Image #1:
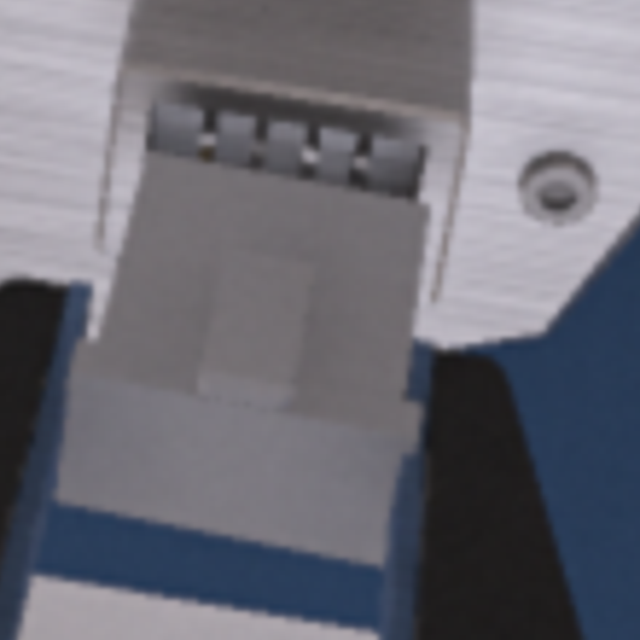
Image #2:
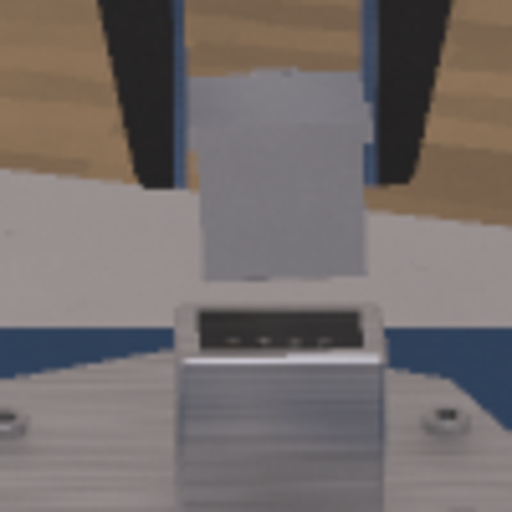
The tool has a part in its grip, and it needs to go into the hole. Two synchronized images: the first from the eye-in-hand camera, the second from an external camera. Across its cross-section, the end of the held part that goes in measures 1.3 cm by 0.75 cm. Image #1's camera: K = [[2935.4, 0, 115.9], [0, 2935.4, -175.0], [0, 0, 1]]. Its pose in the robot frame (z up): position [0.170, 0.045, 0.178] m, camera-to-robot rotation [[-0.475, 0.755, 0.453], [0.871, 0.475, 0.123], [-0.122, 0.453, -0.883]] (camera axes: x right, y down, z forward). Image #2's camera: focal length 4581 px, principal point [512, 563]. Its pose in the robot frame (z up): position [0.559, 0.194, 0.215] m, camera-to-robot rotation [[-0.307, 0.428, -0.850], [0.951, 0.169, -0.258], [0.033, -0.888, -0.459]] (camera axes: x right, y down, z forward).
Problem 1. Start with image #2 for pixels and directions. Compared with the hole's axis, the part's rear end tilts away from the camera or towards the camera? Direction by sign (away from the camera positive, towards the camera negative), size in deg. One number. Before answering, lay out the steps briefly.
Leading end at [283, 256]
10 mm back along its center line: [279, 149]
If it were straight, that would be at [284, 141]
The difference has a component of 7.1 px towards the camera
At about 4.77 px/mm, that's 7.1 / 4.77 = 1.5 mm
Its rear end leans asin(1.5 / 10) = 9° that way, so its leading end points away from the camera
Final answer: -9

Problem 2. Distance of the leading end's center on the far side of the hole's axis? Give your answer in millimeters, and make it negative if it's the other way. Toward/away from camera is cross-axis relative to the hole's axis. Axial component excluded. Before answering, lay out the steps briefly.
Image #2: leading end at [283, 256], hole at [280, 329]
Image #1: leading end at [279, 232], hole at [278, 190]
Let g be the gap along the axis, d the offset away from image #2's camera, and s the offset to the right in image #2
s ≈ 0.2 mm
In image #2 it looks 5.9 mm out along the axis: 0.91 g + 0.41 d = 5.9
In image #1 it looks 1.9 mm out along the axis: 0.56 g - 0.82 d + 0.05 s = 1.9
Solving: g = 5.8 mm, d = 1.6 mm
Final answer: +1.6

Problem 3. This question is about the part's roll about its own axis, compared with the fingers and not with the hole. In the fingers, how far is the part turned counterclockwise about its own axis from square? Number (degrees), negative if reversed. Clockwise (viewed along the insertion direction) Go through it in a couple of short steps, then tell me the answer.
Across its leading end, its midline runs from [202, 260] to [364, 253]
Square in the fingers, that would run from [202, 260] to [364, 253]
So it's rolled about 0°
Final answer: 0

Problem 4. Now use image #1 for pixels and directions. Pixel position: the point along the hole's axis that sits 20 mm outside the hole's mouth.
[243, 460]

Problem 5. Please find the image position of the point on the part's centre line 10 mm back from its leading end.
[248, 391]

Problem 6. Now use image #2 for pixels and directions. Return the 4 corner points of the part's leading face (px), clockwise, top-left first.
[201, 235], [361, 228], [366, 278], [203, 285]

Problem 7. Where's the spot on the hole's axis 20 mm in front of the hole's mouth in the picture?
[282, 98]

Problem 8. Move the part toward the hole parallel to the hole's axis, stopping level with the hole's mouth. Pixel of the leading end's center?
[282, 321]

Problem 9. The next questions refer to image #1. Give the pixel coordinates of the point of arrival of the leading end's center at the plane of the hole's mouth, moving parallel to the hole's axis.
[288, 163]
